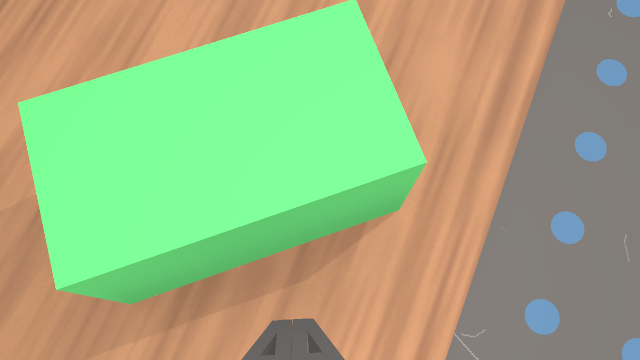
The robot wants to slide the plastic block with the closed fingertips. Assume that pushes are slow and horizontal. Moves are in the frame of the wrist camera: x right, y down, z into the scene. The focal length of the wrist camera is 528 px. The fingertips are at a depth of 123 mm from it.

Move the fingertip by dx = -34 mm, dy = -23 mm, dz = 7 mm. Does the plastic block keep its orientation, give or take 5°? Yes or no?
No
